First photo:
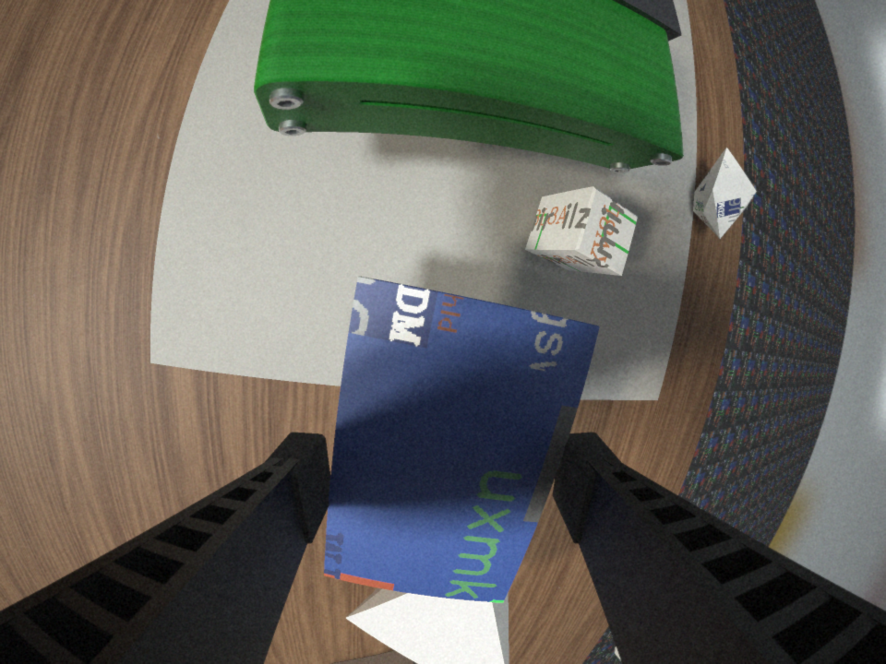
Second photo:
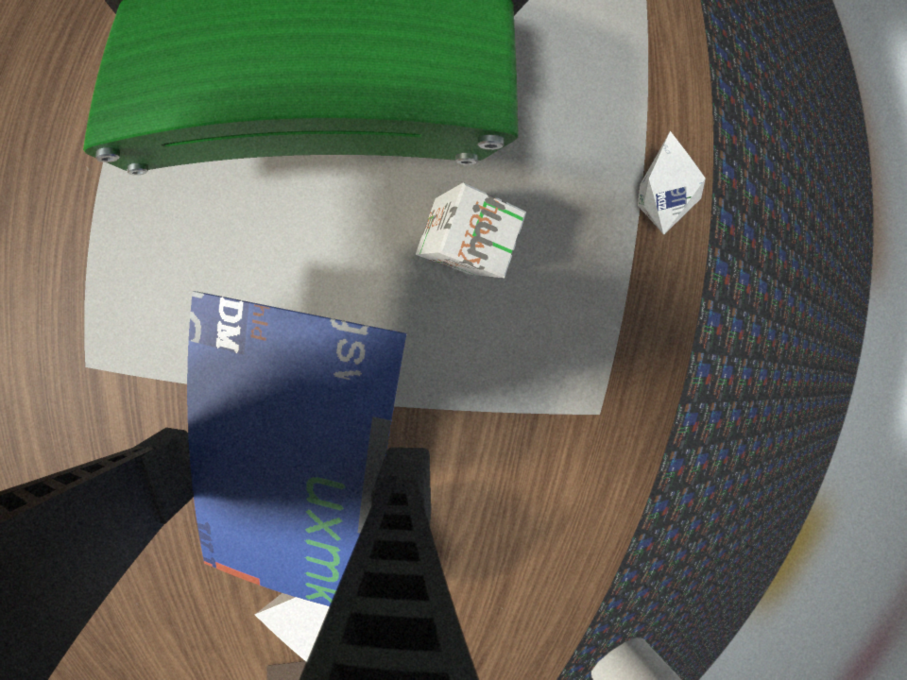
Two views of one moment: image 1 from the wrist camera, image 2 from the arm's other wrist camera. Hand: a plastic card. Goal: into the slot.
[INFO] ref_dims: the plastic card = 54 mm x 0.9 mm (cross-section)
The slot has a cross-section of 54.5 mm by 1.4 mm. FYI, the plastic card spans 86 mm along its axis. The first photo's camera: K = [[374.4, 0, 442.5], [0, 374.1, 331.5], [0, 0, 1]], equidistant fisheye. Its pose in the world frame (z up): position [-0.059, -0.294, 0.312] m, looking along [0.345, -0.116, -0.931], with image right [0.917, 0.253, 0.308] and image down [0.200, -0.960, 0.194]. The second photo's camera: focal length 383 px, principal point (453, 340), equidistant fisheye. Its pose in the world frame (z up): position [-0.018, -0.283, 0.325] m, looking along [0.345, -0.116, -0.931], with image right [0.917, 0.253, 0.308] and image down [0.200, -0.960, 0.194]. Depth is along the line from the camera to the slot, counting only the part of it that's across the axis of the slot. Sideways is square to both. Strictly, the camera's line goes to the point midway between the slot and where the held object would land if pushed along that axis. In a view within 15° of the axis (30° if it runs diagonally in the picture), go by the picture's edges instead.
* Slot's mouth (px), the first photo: (505, 119)
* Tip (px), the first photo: (483, 300)
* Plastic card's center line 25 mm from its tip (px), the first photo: (459, 411)
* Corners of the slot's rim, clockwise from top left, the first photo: (367, 101), (609, 143), (605, 144), (366, 104)
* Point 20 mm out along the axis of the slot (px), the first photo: (505, 218)
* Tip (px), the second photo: (287, 309)
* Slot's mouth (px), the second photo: (287, 133)
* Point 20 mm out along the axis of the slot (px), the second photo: (283, 230)
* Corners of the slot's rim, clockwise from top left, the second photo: (166, 143), (416, 134), (415, 136), (168, 145)
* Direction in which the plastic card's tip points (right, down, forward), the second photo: [0.20, -0.97, -0.15]
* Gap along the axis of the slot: 36.6 mm
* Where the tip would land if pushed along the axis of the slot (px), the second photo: (289, 145)
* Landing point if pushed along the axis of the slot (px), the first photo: (485, 130)
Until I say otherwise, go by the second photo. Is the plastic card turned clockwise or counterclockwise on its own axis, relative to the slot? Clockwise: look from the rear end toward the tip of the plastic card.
Counterclockwise
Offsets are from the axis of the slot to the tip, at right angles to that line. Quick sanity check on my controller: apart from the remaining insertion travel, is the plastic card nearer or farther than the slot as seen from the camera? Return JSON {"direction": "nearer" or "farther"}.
{"direction": "farther"}
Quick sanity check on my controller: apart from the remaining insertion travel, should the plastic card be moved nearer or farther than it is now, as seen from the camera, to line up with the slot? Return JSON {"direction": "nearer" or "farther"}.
{"direction": "nearer"}
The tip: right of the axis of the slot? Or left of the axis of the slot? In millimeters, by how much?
Right, 0.6 mm
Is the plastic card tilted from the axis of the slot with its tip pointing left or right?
Right
